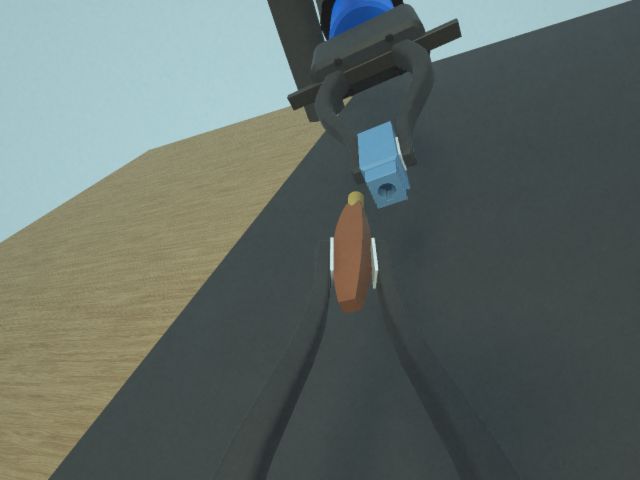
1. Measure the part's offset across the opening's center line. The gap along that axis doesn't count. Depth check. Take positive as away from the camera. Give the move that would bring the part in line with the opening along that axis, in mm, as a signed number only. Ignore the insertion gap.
-1.1
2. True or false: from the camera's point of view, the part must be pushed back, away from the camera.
False
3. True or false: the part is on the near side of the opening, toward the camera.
False
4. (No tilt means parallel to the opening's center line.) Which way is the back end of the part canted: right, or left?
It's canted left.
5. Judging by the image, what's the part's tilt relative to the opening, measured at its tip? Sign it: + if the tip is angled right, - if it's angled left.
3°
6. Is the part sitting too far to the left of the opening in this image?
Yes
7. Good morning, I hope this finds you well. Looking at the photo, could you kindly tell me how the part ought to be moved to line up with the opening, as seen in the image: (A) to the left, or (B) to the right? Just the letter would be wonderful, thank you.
B
